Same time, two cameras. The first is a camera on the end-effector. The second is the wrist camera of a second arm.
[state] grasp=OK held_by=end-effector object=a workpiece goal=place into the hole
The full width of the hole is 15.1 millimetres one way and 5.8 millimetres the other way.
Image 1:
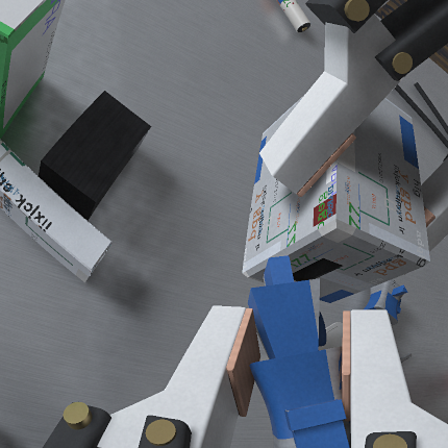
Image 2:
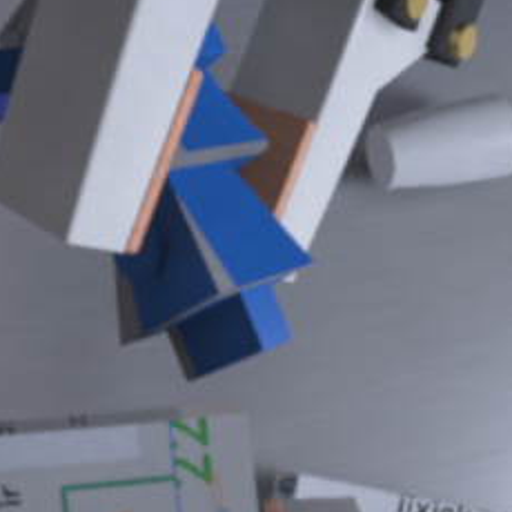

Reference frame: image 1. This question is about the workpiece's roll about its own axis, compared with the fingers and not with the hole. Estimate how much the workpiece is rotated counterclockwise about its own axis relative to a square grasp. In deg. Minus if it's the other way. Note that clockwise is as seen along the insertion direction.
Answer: -16
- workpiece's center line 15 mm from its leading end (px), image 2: [184, 230]
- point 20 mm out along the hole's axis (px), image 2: [85, 242]
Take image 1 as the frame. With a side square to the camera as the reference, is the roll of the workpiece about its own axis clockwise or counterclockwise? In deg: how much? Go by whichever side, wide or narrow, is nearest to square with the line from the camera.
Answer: 9 degrees clockwise
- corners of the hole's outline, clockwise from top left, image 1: [286, 277], [323, 258], [342, 265], [304, 283]
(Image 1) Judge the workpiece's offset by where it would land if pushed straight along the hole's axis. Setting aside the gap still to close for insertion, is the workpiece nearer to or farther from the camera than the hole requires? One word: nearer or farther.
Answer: nearer
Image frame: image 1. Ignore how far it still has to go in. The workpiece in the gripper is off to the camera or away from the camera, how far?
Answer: To the camera, 12.5 mm.
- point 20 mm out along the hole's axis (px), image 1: [310, 350]
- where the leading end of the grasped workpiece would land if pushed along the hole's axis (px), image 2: [243, 407]
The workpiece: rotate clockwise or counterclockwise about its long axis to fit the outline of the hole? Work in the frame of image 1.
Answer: clockwise
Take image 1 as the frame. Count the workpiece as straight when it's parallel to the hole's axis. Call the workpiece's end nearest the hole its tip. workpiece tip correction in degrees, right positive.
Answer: 14
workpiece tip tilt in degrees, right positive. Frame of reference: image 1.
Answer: -14
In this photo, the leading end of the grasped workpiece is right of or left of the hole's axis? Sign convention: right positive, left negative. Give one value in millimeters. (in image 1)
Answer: -8.8
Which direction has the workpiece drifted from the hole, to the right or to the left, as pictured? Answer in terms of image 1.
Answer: It has drifted to the left.
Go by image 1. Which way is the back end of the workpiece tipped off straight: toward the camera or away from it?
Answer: The back end is tipped away from the camera.
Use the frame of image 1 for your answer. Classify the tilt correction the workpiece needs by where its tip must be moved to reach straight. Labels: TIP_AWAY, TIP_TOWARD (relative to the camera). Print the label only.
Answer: TIP_AWAY
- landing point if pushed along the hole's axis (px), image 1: [276, 246]
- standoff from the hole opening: 4.8 mm
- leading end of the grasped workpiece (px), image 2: [238, 362]
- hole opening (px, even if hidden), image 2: [102, 423]
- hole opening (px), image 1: [313, 271]
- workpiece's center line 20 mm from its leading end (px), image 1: [293, 358]
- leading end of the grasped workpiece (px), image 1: [274, 266]
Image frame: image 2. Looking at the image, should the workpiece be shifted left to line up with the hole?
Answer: Yes
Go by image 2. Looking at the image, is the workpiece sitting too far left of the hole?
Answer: No
